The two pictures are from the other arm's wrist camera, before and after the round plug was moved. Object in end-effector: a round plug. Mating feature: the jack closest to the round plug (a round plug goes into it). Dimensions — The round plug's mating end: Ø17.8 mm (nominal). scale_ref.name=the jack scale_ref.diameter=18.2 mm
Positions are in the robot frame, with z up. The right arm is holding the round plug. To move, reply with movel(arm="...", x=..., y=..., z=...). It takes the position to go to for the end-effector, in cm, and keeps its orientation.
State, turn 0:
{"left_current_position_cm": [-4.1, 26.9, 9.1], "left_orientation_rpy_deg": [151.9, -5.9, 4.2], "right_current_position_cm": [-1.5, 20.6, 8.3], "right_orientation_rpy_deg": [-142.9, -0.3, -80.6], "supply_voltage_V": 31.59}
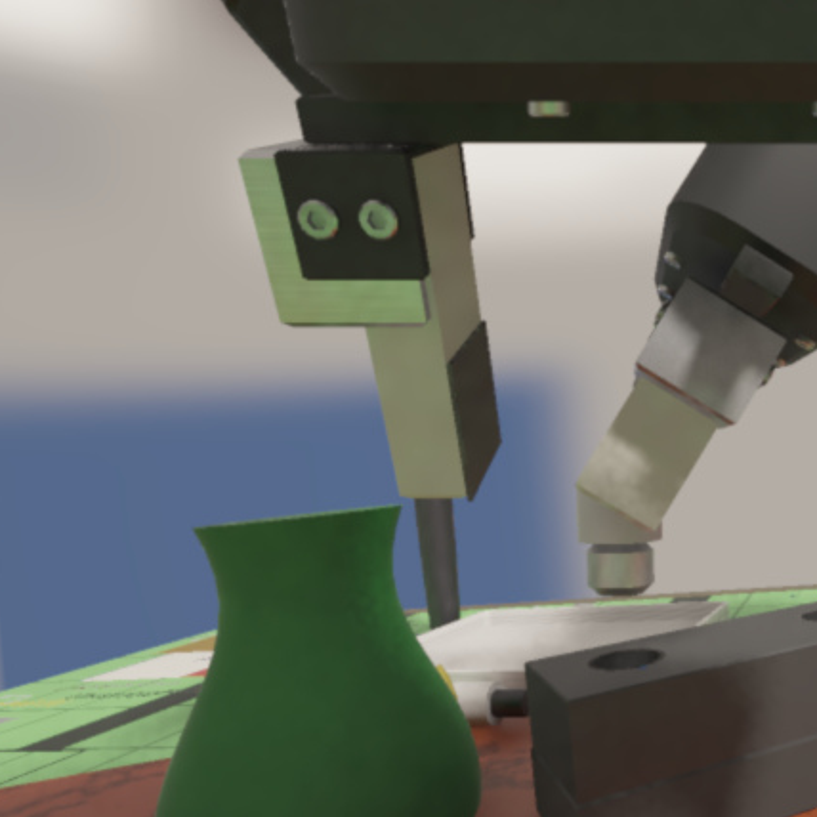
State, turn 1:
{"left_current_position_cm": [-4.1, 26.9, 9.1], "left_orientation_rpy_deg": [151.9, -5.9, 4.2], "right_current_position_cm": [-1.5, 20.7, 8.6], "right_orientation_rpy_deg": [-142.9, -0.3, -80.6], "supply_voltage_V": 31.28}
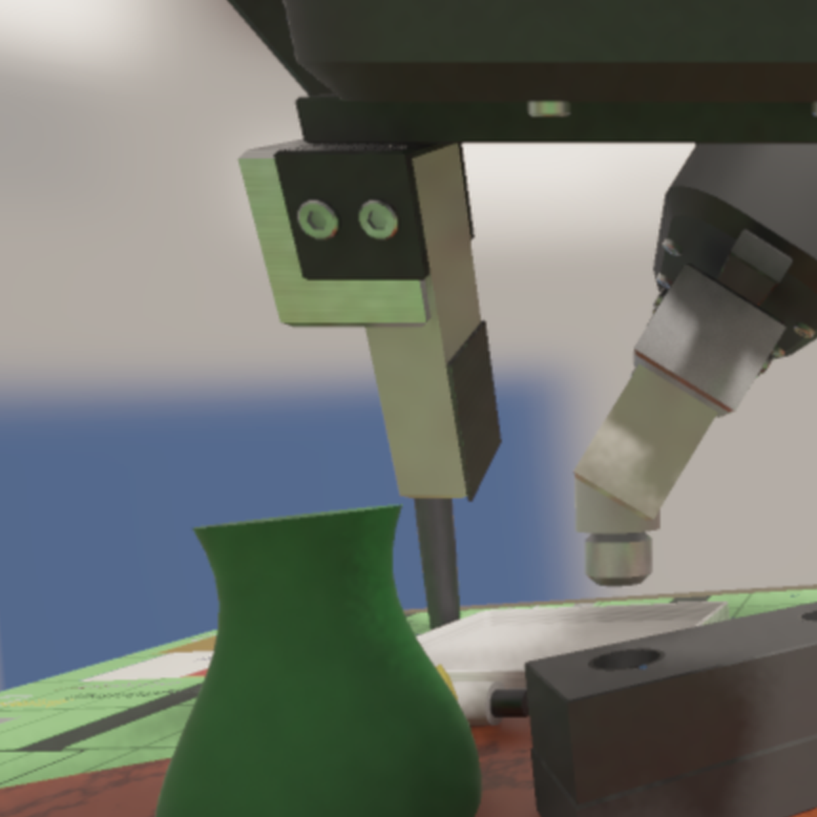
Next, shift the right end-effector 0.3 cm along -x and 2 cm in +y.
movel(arm="right", x=-1.8, y=22.7, z=8.6)

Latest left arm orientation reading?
[151.9, -5.9, 4.2]

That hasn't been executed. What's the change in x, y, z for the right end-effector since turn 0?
[0.0, 0.1, 0.3]
